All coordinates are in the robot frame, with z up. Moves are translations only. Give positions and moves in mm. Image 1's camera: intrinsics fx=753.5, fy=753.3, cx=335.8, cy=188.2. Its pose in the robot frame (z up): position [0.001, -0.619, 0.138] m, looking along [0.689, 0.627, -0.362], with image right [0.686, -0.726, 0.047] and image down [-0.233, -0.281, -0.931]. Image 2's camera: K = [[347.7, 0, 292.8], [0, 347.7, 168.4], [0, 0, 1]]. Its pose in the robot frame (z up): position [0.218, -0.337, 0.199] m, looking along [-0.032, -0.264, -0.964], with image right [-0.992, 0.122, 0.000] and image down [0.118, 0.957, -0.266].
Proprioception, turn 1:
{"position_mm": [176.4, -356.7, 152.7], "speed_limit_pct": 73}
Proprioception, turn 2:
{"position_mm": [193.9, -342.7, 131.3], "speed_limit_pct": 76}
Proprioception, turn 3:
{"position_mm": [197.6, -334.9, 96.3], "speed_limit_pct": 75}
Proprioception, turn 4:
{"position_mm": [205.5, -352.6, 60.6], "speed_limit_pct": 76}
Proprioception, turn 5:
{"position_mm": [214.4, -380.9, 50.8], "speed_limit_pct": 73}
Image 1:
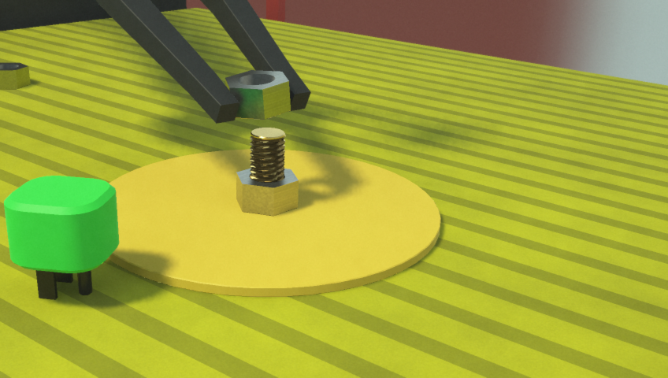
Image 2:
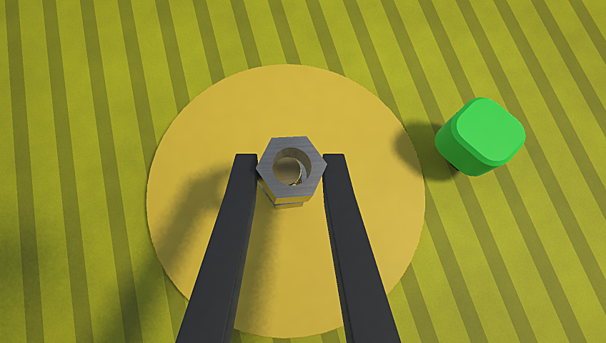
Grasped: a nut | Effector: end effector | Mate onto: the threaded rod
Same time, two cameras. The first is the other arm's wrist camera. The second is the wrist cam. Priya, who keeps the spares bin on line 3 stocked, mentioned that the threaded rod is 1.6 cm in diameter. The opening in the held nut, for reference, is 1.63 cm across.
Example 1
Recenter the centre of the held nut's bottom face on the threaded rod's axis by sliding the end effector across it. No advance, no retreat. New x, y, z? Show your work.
Now at [214.4, -380.9, 50.8]
Move by [1.1, -4.8, 0.0]
x: 214.4 + 1.1 = 215.5
y: -380.9 - 4.8 = -385.7
z: 50.8 + 0.0 = 50.8
Answer: [215.5, -385.7, 50.8]
